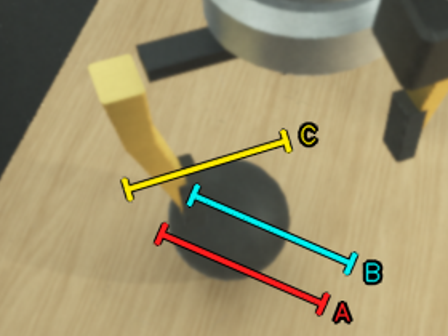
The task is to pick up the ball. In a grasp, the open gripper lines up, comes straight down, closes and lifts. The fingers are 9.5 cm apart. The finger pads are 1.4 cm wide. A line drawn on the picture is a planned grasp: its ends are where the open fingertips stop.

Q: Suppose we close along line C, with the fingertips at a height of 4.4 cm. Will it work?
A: No.
